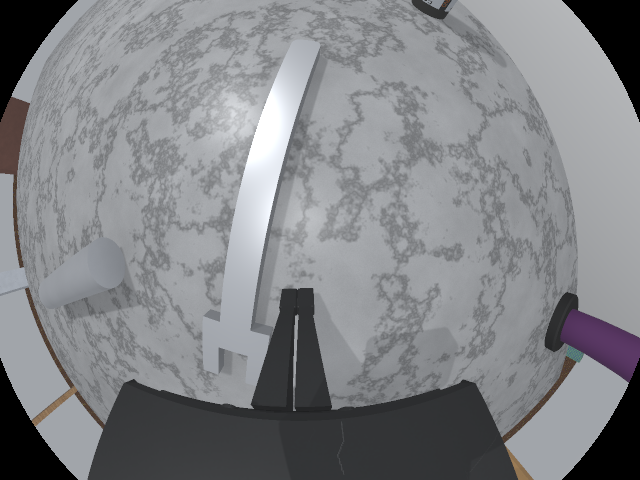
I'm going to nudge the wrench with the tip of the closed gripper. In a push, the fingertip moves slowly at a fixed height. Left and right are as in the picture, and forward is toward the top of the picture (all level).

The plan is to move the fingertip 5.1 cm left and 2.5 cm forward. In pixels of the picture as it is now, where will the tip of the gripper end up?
[215, 250]

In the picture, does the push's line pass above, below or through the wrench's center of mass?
Below it

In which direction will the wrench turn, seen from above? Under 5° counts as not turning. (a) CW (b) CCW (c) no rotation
a

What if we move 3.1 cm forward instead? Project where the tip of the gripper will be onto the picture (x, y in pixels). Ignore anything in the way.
[297, 241]

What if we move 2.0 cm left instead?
[265, 292]
